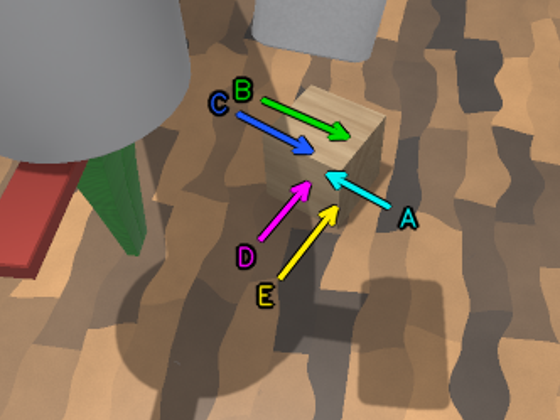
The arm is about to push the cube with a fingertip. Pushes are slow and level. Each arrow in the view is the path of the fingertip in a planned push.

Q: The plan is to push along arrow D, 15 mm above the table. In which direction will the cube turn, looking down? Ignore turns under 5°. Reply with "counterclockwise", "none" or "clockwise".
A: none
